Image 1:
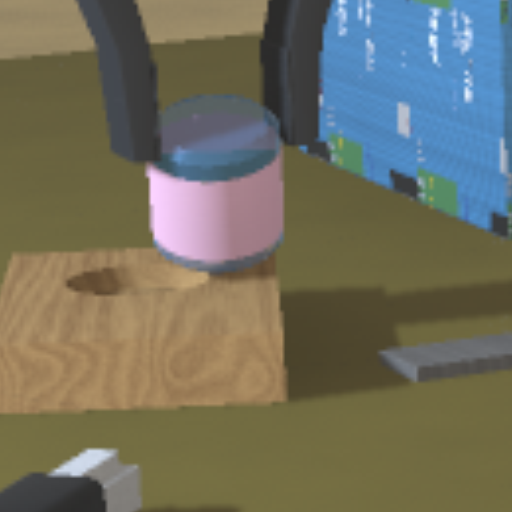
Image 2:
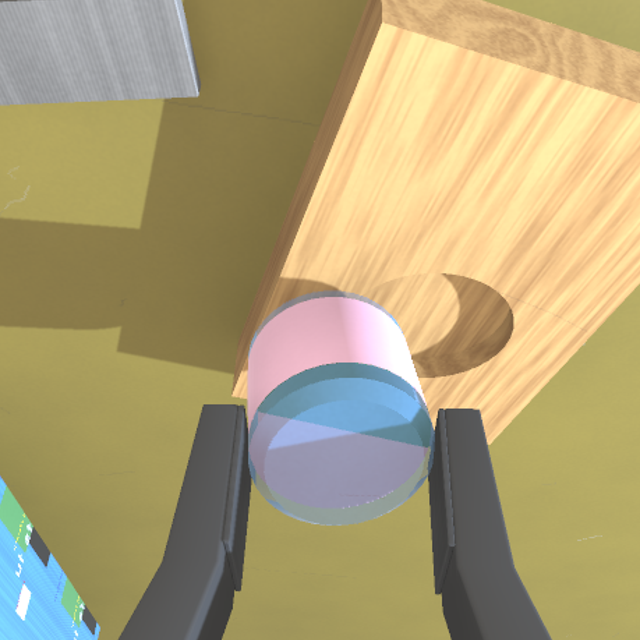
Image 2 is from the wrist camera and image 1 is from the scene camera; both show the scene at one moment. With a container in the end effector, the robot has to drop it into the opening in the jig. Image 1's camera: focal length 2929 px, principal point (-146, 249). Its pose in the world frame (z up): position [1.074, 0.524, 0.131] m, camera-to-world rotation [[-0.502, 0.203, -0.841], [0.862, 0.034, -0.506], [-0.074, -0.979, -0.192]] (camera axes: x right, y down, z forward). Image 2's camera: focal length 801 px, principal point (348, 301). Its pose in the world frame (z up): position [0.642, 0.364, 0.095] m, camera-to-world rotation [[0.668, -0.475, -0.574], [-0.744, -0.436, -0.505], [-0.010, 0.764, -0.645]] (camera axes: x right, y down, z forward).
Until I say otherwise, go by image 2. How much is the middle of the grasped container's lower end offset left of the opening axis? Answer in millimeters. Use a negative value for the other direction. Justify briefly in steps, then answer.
Leading end at (326, 353), opening at (428, 329)
Gap along the axis ≈ 5.5 mm
Pushed straight in, it lands at (327, 326)
Its miss has a component of 100.6 px left
Scale that way ≈ 6.05 px/mm
Offset = 100.6 / 6.05 = 16.6 mm
=> 16.6

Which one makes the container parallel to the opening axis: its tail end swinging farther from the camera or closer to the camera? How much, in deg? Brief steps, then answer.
If it were straight, the container would be seen about 54° from end-on
It's seen about 33° from end-on
Its tail end leans 54 - 33 = 21° closer to the camera, so its leading end points farther from the camera
=> Farther, 21°

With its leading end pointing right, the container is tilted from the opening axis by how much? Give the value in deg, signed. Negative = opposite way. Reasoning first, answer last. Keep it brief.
Leading end at (326, 353)
20 mm back along its center line: (339, 431)
If it were straight, that would be at (323, 465)
The difference has a component of 18.7 px right
At about 7.03 px/mm, that's 18.7 / 7.03 = 2.7 mm
Its tail end leans asin(2.7 / 20) = 8° that way, so its leading end points left
=> -8

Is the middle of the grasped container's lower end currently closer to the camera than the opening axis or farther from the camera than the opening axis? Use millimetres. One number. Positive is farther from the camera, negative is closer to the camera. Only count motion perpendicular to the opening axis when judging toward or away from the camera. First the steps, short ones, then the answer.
Image 2: leading end at (326, 353), opening at (428, 329)
Image 1: leading end at (219, 242), opening at (137, 279)
Let g be the gap along the axis, d the offset away from image 2's camera, and s the offset to the right in image 2
s ≈ -16.6 mm
In image 2 it looks 2.8 mm out along the axis: 0.79 g + 0.61 d + 0.05 s = 2.8
In image 1 it looks 6.3 mm out along the axis: 0.98 g + 0.2 d - 0.07 s = 6.3
Solving: g = 5.5 mm, d = -1.1 mm
=> -1.1
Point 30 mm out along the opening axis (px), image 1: (128, 126)
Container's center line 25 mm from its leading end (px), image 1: (212, 132)
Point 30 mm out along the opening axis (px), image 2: (439, 496)
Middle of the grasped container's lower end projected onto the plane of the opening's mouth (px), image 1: (220, 270)
